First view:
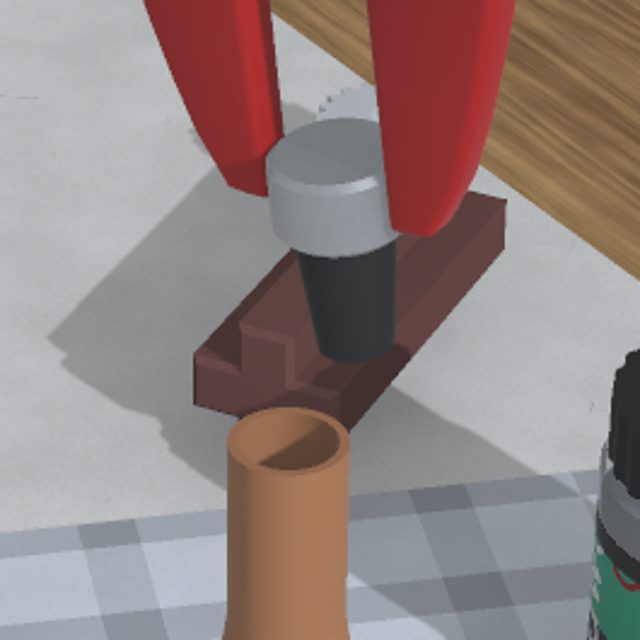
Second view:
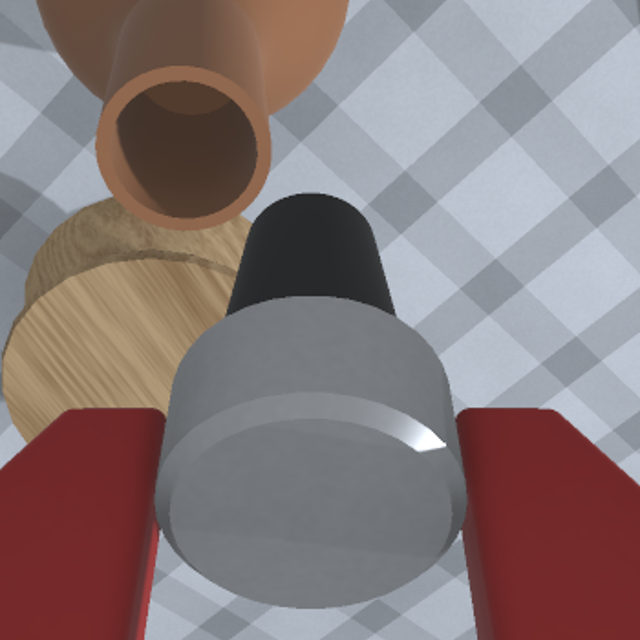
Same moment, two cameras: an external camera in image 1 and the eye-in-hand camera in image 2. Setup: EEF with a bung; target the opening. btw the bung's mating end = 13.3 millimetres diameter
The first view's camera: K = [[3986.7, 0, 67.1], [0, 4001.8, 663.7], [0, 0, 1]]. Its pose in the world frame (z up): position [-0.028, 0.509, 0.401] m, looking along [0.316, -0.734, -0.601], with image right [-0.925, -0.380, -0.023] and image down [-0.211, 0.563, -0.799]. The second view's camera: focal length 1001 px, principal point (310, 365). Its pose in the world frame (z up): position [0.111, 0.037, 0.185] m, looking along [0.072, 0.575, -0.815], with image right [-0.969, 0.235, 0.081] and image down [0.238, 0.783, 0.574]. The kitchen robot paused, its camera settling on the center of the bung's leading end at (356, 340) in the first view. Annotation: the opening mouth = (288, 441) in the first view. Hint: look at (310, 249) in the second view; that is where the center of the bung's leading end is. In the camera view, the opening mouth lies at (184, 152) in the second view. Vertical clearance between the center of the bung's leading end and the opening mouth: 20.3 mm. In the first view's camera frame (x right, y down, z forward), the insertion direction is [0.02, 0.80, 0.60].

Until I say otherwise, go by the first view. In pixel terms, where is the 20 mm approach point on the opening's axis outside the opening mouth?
(290, 318)
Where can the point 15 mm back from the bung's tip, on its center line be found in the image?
(346, 245)
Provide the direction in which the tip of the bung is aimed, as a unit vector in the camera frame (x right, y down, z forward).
[0.13, 0.78, 0.61]
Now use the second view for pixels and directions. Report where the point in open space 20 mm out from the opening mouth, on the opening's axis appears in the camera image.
(178, 251)
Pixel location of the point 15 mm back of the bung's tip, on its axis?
(310, 366)
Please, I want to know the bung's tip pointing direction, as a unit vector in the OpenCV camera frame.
[0.00, -0.64, 0.77]
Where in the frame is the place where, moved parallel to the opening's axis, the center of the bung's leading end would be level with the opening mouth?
(294, 150)
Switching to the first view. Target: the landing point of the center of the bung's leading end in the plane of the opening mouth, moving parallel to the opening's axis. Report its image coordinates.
(353, 466)
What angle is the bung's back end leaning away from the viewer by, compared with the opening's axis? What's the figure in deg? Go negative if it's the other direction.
-1
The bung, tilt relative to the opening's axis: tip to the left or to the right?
right
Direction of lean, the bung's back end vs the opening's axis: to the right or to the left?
left
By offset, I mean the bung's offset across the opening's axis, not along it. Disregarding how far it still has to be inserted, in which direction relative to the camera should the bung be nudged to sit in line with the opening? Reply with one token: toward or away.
away
